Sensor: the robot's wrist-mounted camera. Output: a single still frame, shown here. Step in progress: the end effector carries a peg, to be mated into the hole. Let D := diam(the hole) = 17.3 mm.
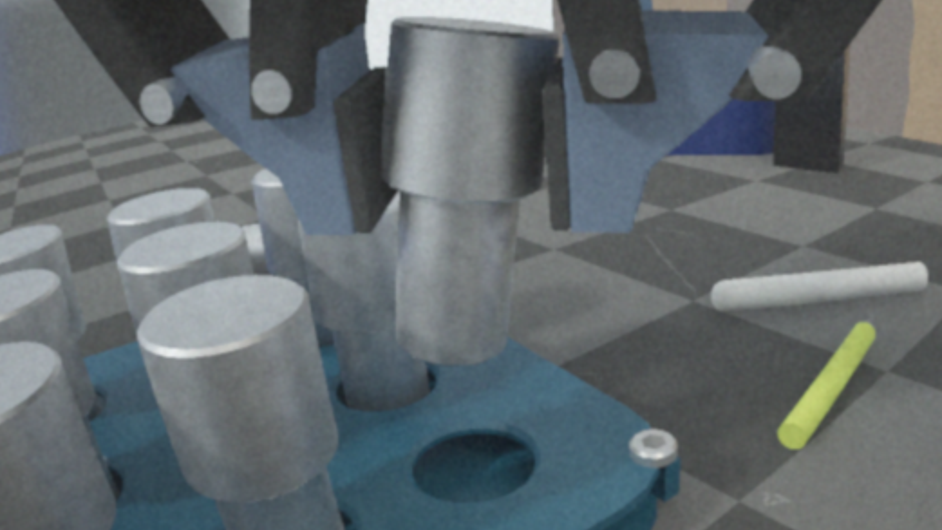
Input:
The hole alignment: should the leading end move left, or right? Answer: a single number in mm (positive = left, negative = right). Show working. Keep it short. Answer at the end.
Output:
Leading end at (450,342), hole at (472,458)
Gap along the axis ≈ 17.6 mm
Pushed straight in, it lands at (466,453)
Its miss has a component of 5.6 px left
Scale that way ≈ 7.17 px/mm
Offset = 5.6 / 7.17 = 0.8 mm
Final answer: -0.8
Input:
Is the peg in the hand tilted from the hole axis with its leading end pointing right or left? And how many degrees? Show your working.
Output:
Leading end at (450,342)
30 mm back along its center line: (467,108)
If it were straight, that would be at (427,106)
The difference has a component of 39.2 px right
At about 8.74 px/mm, that's 39.2 / 8.74 = 4.5 mm
Its back end leans asin(4.5 / 30) = 9° that way, so its leading end points left
Final answer: Left, 9°
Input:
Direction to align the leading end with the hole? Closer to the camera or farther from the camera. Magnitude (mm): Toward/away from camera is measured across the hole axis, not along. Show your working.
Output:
Leading end at (450,342), hole at (472,458)
Gap along the axis ≈ 17.6 mm
Pushed straight in, it lands at (466,453)
Its miss has a component of 6.4 px farther from the camera
Scale that way ≈ 4.24 px/mm
Offset = 6.4 / 4.24 = 1.5 mm
Final answer: Closer, 1.5 mm
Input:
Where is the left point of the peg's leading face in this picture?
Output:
(402,341)
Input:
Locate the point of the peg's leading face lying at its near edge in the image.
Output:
(453,367)
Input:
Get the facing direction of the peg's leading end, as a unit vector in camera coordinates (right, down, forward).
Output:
[-0.14, 0.93, 0.34]
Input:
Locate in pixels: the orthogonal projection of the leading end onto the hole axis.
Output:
(457,347)
